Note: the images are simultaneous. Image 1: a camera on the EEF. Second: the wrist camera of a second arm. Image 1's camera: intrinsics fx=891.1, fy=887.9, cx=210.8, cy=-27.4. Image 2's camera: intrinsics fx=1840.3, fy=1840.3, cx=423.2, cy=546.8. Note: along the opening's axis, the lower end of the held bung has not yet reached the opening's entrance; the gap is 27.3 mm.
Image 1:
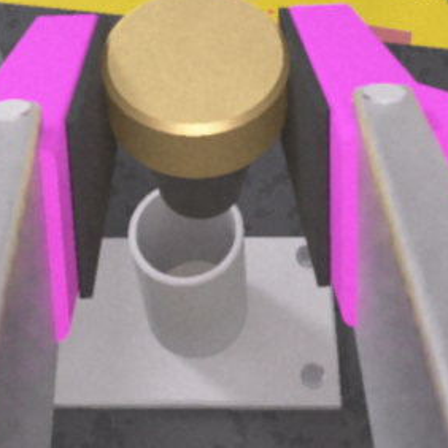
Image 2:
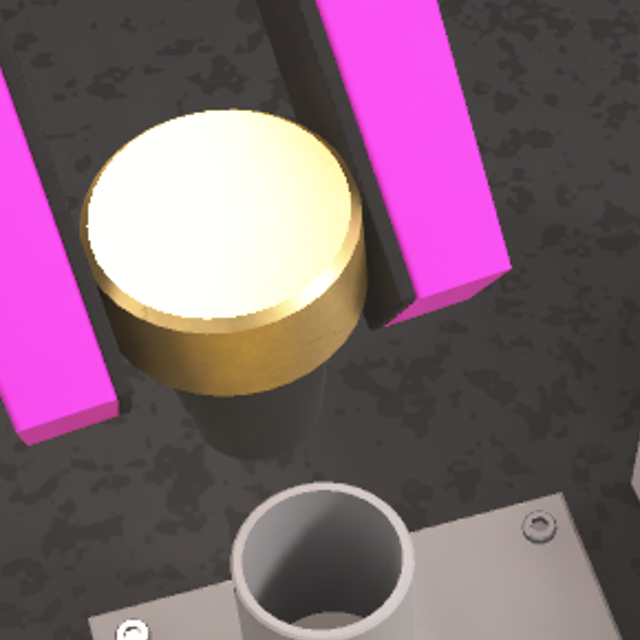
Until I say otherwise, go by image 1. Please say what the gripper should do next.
Tilt the held bung's upper end 2.3° left, pivoting on its bottom. Move the held bung 4 mm left and 6 mm away from the camera. Then push it straight in.

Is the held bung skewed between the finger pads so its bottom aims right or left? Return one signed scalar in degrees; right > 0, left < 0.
0.0
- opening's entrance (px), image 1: [185, 230]
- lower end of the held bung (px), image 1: [200, 180]
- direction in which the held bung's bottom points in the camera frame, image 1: [0.01, 0.71, 0.70]
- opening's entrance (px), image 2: [322, 558]
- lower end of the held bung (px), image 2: [256, 404]
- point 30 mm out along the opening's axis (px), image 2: [311, 422]
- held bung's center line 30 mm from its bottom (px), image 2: [223, 234]
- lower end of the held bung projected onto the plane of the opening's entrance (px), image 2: [272, 529]
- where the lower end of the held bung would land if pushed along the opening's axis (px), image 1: [209, 257]

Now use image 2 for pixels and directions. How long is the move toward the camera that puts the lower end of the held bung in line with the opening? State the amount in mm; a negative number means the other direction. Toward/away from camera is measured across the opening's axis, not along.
+5

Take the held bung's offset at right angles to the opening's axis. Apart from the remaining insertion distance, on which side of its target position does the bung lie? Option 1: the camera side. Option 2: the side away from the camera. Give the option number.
2
